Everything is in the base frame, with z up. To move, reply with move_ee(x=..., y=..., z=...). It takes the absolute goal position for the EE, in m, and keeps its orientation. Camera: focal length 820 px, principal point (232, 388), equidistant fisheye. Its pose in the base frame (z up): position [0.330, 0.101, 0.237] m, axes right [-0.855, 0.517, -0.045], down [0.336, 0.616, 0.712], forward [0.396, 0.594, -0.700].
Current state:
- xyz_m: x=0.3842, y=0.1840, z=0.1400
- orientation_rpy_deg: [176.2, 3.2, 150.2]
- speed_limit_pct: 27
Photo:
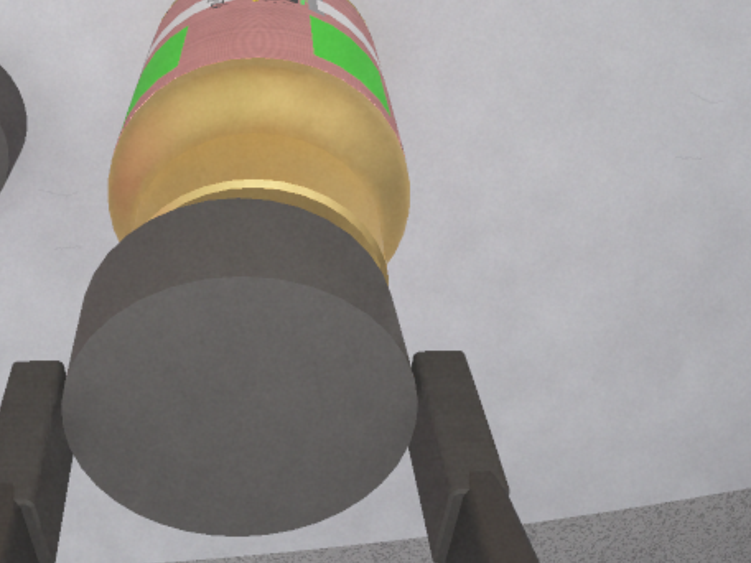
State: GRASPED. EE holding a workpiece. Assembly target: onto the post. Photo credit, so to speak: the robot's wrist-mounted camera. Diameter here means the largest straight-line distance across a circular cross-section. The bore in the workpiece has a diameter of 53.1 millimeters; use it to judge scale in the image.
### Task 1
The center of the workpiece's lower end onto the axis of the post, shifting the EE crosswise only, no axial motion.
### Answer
move_ee(x=0.3825, y=0.1868, z=0.1400)
